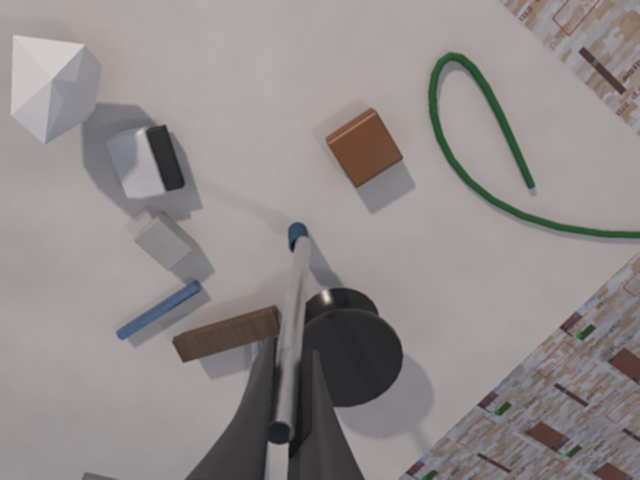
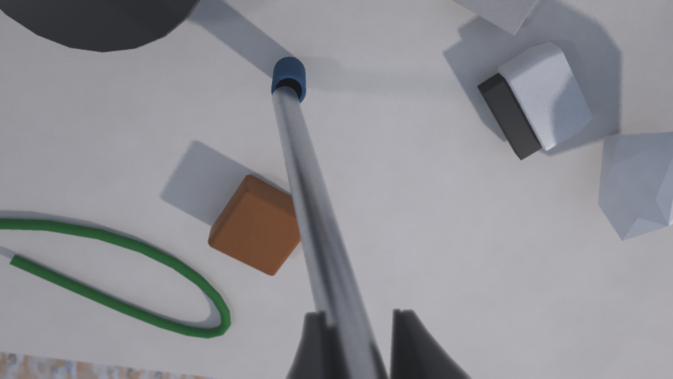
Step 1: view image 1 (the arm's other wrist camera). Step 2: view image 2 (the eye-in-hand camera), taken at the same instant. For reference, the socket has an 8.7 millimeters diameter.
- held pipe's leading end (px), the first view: [303, 243]
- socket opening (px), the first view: [299, 245]
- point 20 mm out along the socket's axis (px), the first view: [300, 262]
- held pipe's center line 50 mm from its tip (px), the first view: [297, 284]
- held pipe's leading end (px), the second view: [284, 98]
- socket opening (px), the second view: [288, 91]
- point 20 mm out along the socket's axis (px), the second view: [287, 113]
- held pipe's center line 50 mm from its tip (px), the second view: [304, 172]
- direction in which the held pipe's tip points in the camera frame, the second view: [-0.18, -0.50, 0.85]
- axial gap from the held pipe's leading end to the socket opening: 1 mm
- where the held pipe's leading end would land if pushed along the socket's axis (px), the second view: [284, 98]
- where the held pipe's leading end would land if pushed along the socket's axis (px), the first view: [303, 243]
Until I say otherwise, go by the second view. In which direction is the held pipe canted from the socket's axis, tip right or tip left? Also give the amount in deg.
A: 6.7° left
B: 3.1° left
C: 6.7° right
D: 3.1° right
A
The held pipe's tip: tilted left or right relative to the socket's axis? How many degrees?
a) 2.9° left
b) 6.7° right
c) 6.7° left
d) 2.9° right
c
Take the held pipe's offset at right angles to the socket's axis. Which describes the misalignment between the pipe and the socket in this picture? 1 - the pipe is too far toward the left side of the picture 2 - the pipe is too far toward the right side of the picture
1
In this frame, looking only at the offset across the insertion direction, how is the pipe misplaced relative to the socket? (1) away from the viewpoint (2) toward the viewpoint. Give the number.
1
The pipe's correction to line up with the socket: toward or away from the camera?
Toward
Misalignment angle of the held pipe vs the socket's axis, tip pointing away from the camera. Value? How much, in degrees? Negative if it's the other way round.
-0.9
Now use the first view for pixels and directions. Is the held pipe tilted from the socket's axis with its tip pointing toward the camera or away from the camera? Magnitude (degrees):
away, 4.4°
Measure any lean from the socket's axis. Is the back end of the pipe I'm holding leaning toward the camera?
Yes.
